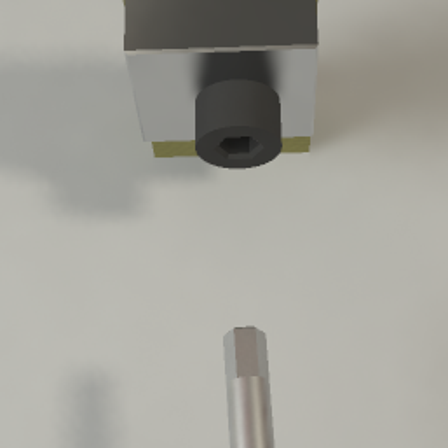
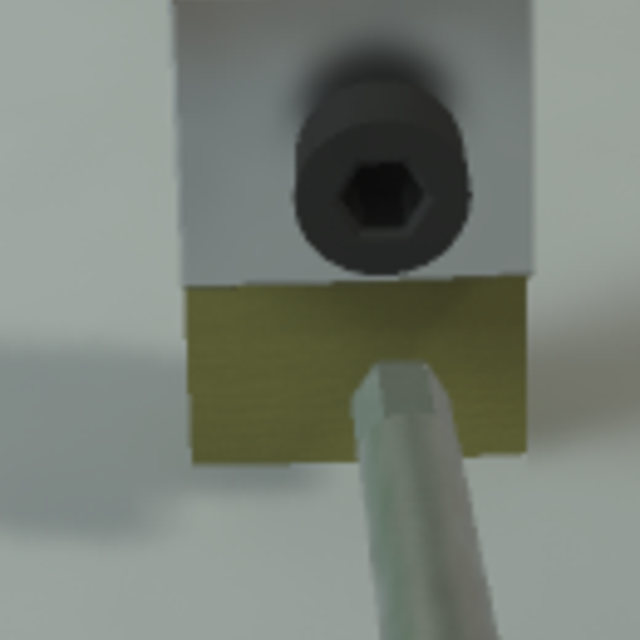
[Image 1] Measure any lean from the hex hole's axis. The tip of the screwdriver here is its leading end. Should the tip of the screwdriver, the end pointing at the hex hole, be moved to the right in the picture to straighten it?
Yes

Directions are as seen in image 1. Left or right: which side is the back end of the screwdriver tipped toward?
Right

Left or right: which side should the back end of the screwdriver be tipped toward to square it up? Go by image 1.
Left
